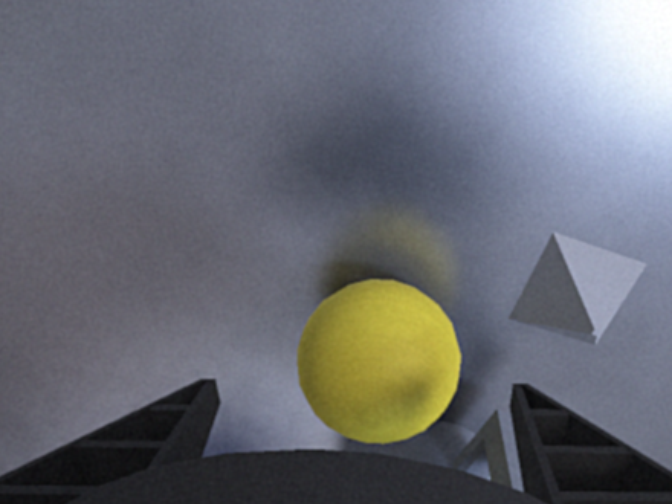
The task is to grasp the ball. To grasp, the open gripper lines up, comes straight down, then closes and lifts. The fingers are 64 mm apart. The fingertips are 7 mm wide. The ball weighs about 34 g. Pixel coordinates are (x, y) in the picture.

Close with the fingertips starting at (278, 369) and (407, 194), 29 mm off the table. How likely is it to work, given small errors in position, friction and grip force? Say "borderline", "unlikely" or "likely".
unlikely
